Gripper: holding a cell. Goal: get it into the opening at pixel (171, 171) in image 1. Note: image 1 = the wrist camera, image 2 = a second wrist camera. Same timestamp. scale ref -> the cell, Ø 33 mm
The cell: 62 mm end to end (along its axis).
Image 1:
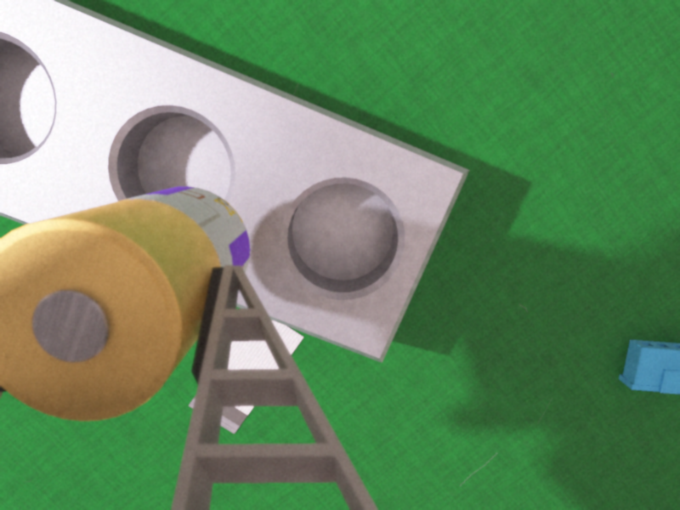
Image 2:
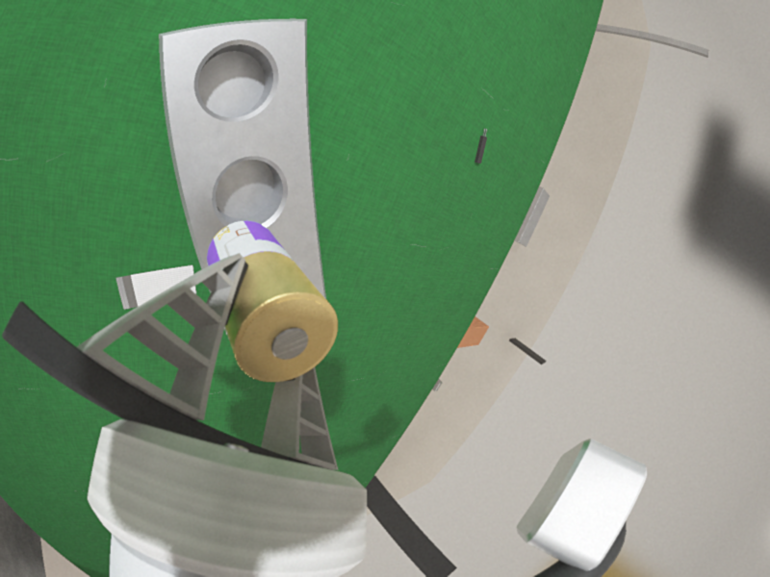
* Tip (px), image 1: [189, 247]
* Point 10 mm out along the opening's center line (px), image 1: [160, 172]
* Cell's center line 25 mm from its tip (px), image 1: [156, 269]
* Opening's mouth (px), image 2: [250, 195]
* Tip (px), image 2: [242, 256]
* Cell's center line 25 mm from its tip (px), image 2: [256, 283]
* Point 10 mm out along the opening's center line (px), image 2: [255, 200]
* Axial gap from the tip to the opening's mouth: 0.0255 m
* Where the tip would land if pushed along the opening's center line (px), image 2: [232, 236]
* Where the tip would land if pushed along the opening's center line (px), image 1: [212, 232]

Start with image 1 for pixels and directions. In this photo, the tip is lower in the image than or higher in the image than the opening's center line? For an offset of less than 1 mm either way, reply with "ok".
Lower

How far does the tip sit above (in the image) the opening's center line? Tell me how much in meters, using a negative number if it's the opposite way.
-0.0222

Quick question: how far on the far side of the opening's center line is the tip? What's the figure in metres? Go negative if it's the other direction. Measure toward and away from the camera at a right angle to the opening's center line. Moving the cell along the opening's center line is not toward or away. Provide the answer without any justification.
-0.0051

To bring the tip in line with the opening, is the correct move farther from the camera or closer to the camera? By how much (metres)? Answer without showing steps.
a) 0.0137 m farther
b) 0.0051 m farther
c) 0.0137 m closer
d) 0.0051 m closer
b

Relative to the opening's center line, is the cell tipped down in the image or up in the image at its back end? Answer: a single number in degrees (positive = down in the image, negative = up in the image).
0

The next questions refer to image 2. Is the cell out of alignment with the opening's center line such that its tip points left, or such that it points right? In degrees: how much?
0°

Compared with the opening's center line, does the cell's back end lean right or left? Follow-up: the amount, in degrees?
0°
